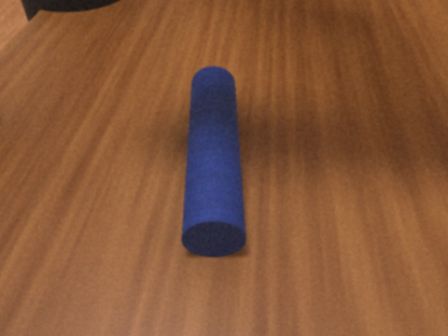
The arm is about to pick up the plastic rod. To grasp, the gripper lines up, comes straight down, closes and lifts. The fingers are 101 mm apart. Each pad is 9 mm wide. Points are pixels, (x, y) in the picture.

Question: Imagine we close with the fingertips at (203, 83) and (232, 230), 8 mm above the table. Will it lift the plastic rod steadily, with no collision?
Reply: No
